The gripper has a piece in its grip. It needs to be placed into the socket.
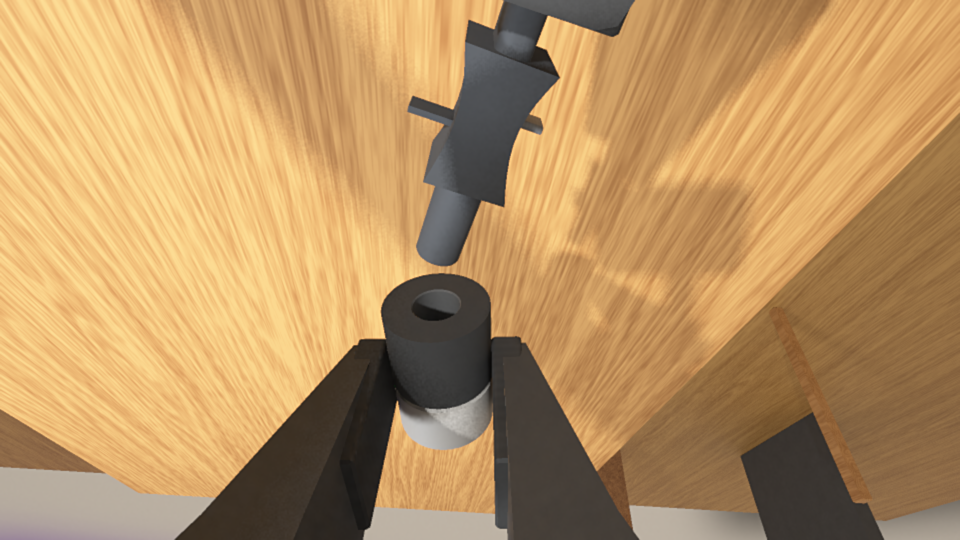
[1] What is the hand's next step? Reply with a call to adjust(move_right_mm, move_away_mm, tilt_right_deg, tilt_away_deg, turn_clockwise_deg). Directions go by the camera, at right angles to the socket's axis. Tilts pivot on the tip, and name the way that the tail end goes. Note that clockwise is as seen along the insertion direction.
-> adjust(-1.3, -1.2, -20, 5, 0)

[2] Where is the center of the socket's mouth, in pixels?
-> (436, 304)

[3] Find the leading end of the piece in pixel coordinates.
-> (437, 252)

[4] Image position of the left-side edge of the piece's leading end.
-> (416, 248)

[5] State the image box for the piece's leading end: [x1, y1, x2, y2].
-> [416, 239, 457, 266]

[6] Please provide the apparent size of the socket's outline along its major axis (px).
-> 48 px

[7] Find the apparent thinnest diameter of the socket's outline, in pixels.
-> 30 px

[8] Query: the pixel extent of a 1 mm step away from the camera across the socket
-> 2.9

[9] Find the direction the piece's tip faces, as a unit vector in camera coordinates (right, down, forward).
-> [-0.33, 0.76, 0.57]

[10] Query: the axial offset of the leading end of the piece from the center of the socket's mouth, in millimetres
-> 12 mm

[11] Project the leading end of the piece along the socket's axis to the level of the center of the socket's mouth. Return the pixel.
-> (441, 300)

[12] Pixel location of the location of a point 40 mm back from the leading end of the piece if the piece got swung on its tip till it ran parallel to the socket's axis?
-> (415, 28)

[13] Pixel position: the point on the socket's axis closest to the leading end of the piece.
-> (431, 256)
